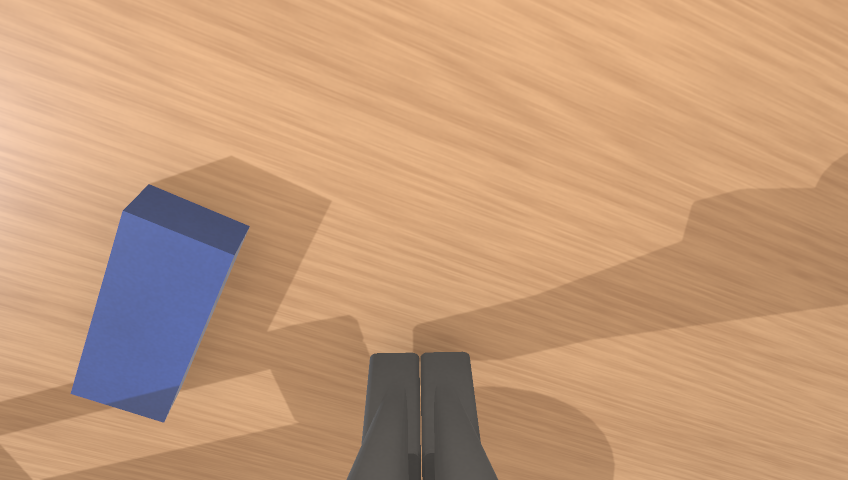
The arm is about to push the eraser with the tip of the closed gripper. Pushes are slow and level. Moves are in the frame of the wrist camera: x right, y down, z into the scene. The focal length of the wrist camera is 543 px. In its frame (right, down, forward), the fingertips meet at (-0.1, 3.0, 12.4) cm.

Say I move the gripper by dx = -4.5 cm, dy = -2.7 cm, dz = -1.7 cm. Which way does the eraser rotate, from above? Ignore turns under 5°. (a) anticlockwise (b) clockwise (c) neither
a
